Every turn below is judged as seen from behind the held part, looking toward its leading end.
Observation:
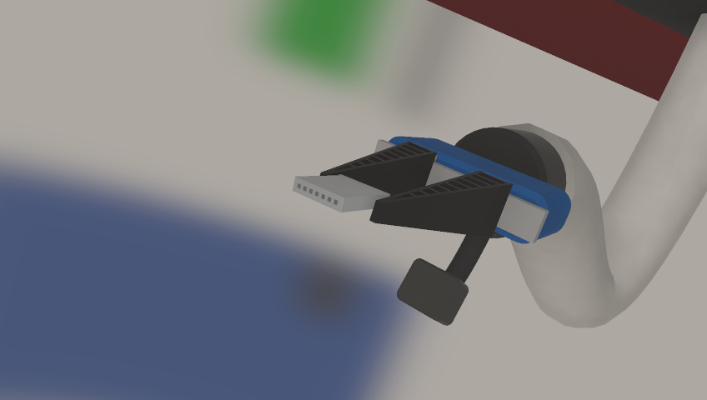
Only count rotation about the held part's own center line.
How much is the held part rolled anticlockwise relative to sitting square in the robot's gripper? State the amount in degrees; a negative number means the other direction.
-4
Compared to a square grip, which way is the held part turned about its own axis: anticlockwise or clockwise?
clockwise
